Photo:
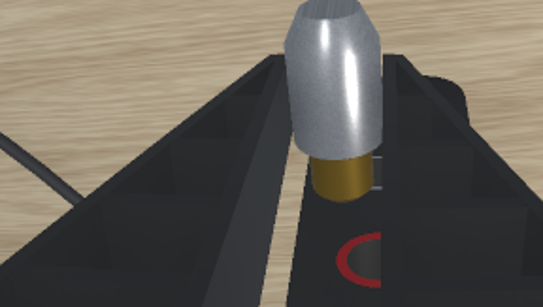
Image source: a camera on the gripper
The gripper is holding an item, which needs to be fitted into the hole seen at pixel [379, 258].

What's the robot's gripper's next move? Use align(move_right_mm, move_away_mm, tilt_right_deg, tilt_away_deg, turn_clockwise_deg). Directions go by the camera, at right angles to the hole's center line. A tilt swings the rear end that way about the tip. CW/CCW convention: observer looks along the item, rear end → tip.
align(6.9, -13.8, 1, 0, 0)

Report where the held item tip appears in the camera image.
(343, 190)

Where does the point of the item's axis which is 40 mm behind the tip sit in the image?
(330, 21)

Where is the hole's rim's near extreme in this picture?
(381, 280)

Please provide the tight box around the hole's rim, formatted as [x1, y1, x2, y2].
[346, 238, 412, 280]

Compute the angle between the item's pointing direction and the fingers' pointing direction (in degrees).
87 degrees

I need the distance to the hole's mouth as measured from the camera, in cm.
17.5 cm

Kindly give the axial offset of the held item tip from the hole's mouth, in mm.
8.7 mm

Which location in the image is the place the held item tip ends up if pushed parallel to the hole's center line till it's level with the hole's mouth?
(345, 221)
